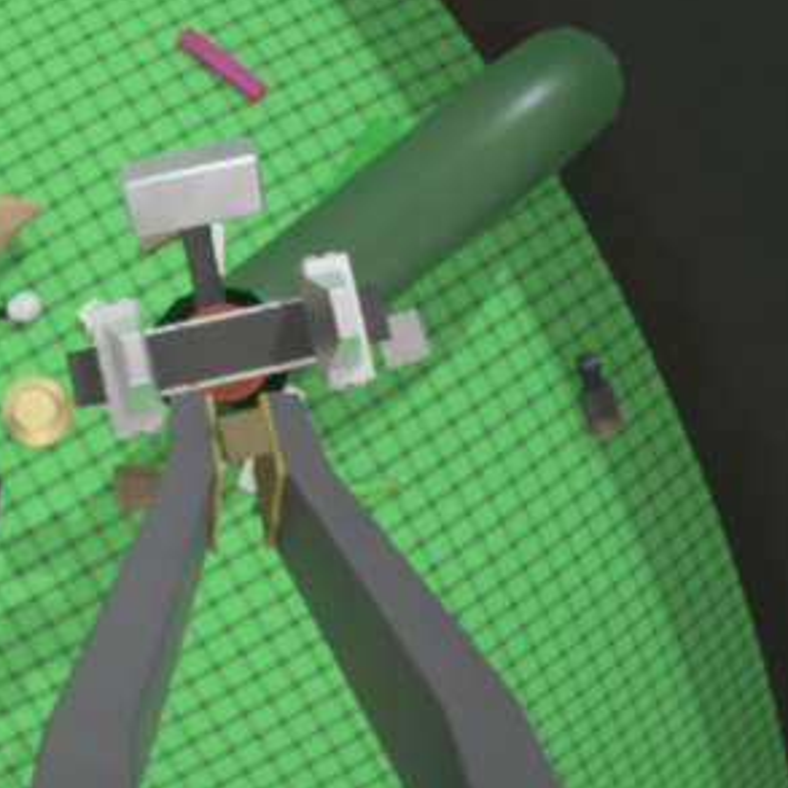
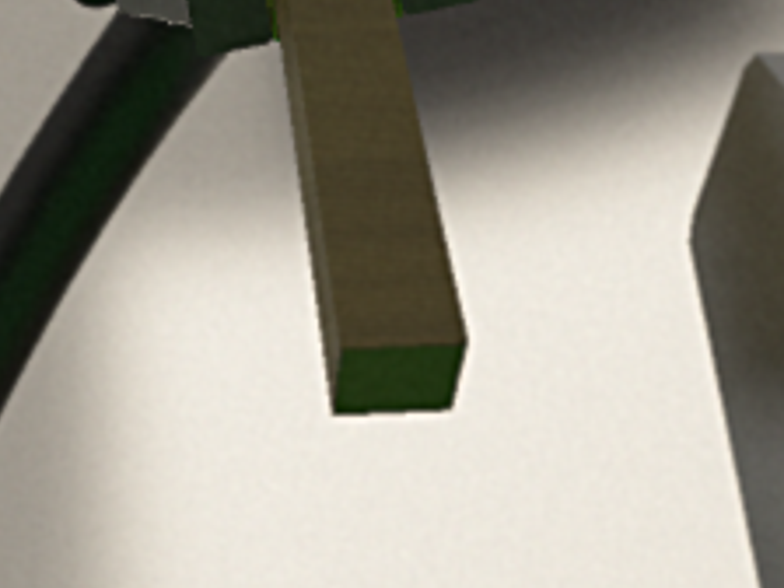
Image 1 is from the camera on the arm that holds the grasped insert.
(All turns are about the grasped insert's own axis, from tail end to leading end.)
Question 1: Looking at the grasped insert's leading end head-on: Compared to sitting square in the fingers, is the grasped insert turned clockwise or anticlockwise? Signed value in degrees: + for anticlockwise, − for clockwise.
-12
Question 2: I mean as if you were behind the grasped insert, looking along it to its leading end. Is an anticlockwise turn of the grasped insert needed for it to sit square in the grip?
no
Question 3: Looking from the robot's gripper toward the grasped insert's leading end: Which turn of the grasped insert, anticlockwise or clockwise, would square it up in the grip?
clockwise
